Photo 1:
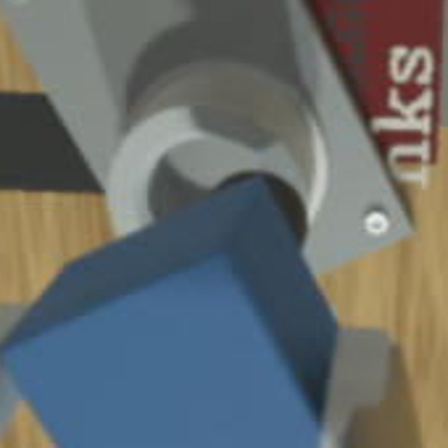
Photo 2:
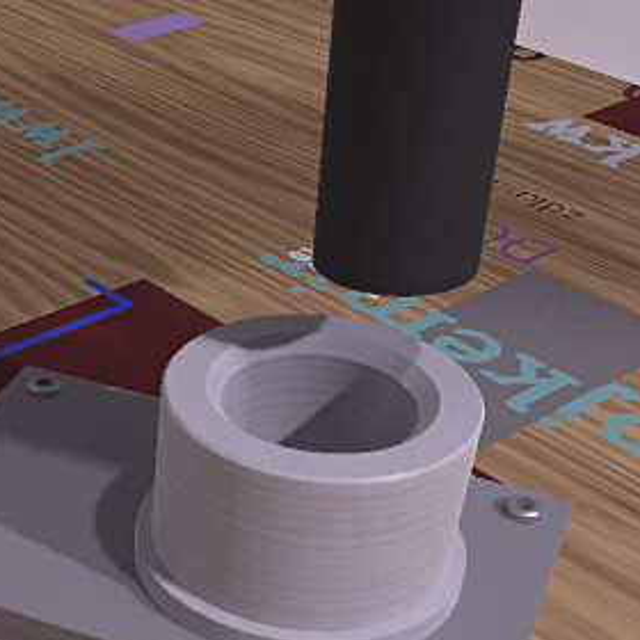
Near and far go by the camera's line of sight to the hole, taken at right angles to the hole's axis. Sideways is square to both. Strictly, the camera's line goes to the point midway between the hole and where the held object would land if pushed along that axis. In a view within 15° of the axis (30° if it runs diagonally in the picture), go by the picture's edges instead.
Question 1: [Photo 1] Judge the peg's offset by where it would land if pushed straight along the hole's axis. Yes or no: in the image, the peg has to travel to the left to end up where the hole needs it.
Yes
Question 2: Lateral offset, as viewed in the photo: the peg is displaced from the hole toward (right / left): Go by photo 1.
Right
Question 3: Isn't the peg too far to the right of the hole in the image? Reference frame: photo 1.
Yes
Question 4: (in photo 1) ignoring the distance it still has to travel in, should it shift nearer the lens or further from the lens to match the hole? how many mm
further from the lens, 5 mm
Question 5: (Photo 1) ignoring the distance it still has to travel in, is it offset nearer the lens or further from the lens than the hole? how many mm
nearer the lens, 5 mm
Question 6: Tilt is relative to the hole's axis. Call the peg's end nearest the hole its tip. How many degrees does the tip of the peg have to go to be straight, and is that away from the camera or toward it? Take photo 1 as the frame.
3°, toward the camera
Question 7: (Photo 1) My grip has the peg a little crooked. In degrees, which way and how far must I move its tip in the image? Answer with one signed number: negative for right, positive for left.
2°
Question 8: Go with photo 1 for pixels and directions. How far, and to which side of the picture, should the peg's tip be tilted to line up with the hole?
2° to the left
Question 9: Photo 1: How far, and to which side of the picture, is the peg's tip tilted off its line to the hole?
2° to the right
